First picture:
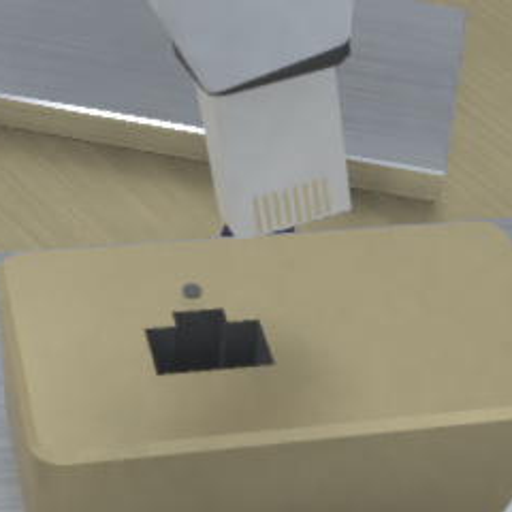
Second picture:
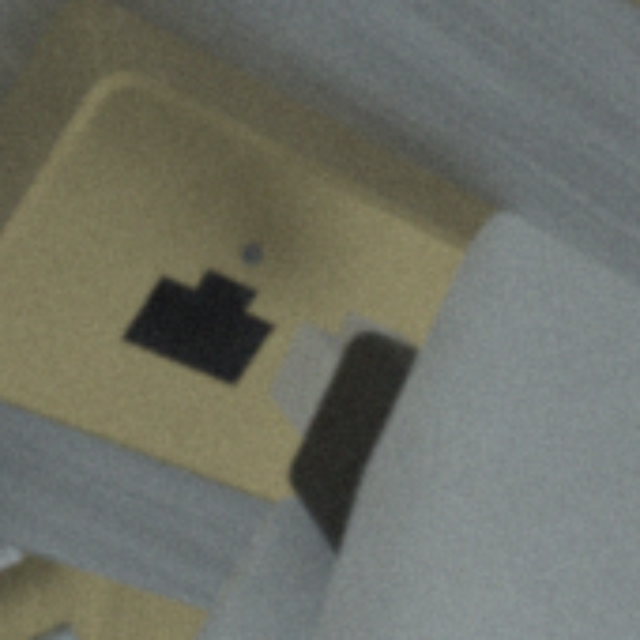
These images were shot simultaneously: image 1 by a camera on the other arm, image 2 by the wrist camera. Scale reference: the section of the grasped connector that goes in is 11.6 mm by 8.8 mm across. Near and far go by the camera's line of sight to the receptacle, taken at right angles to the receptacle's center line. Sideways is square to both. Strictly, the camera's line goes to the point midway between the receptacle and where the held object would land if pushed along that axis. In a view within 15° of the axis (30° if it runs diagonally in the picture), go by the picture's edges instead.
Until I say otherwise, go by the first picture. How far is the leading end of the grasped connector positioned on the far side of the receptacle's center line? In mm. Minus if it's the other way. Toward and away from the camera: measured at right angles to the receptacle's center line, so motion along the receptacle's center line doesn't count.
7.8
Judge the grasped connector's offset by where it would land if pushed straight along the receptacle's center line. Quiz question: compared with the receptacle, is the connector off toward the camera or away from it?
Away from it
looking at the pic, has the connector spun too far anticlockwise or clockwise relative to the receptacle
anticlockwise
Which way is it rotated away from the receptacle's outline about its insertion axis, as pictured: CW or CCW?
CCW
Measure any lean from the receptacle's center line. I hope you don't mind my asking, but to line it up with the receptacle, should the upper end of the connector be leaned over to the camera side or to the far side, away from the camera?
Camera side
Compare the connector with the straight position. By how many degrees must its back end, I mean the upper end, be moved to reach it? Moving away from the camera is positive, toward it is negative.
-9°
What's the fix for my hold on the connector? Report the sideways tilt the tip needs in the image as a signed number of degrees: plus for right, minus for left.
-14°
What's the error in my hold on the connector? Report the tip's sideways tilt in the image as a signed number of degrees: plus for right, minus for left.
14°
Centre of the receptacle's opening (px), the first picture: [209, 346]
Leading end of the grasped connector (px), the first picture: [285, 213]
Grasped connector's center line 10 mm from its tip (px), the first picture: [269, 113]
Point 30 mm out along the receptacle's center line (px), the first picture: [230, 69]
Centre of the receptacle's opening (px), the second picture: [199, 332]
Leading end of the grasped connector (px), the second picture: [346, 381]
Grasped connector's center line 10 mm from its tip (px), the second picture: [379, 416]
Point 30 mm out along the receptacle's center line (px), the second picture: [292, 546]
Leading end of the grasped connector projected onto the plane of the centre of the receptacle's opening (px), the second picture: [308, 314]
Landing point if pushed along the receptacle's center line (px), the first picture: [274, 304]
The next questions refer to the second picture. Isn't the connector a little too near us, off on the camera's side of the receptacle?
No
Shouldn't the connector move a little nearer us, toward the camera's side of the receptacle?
Yes
